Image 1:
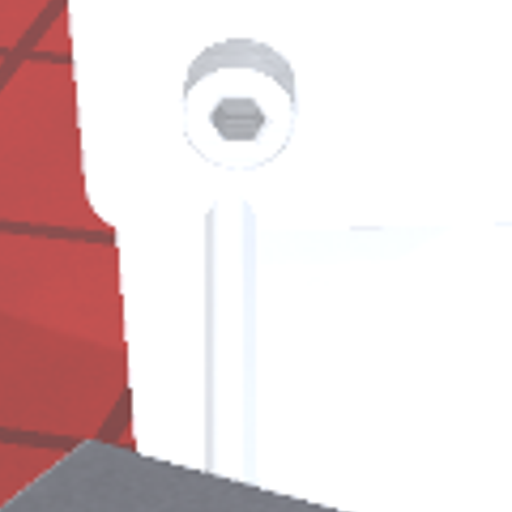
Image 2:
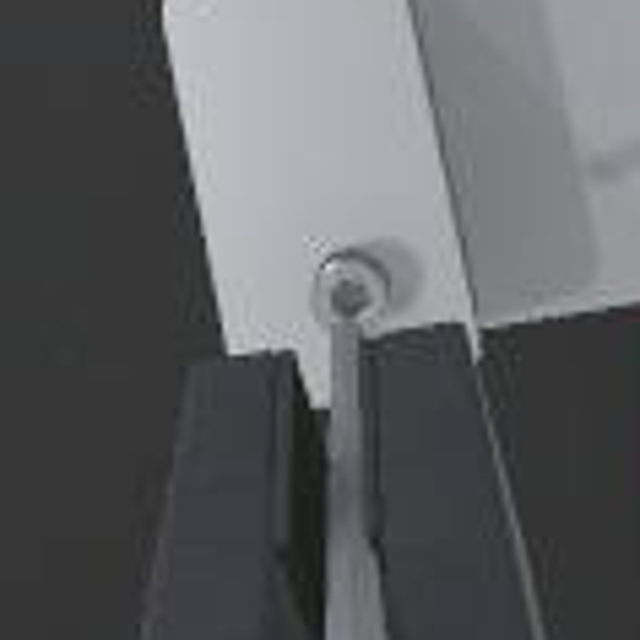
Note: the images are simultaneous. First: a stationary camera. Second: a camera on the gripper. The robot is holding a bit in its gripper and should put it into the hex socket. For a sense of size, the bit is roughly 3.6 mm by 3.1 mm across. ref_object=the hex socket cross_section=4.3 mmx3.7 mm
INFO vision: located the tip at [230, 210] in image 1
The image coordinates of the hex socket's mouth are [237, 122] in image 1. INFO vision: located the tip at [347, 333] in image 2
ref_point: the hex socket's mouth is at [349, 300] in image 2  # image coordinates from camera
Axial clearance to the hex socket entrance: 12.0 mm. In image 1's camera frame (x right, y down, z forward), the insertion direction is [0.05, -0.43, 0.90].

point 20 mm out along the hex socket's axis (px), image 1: [224, 262]
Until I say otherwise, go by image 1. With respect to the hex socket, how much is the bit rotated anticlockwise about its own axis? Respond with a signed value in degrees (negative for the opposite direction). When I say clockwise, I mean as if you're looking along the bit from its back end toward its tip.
0
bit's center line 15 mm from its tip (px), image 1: [230, 338]
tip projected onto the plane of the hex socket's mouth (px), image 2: [354, 299]
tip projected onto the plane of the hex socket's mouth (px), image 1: [238, 128]
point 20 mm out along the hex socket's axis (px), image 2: [336, 359]
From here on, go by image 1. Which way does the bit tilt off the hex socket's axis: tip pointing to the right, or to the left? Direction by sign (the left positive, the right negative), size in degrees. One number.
3
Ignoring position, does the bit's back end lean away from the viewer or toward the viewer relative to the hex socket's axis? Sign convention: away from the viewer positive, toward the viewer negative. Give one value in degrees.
4
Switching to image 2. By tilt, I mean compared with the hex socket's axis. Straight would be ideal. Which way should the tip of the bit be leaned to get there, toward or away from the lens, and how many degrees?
Toward the lens, 4°
